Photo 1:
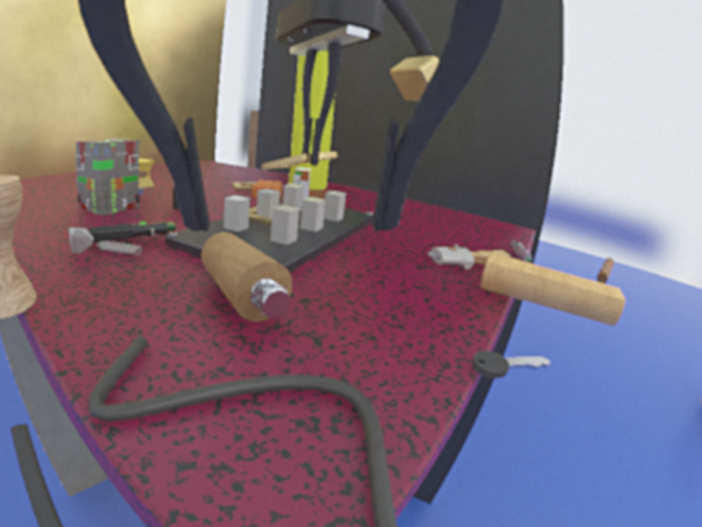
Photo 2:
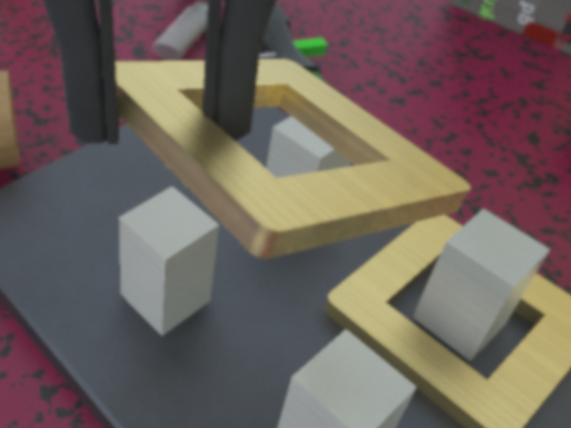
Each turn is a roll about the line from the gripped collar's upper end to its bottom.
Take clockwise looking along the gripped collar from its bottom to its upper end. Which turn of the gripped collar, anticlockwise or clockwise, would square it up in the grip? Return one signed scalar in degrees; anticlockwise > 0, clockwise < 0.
33
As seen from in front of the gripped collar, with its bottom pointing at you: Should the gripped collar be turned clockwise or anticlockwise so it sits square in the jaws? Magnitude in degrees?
33° anticlockwise
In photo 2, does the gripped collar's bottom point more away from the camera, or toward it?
Away
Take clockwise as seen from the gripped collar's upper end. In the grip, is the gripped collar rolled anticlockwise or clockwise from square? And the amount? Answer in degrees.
33° anticlockwise
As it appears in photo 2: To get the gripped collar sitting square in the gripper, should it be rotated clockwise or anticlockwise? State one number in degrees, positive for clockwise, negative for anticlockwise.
33
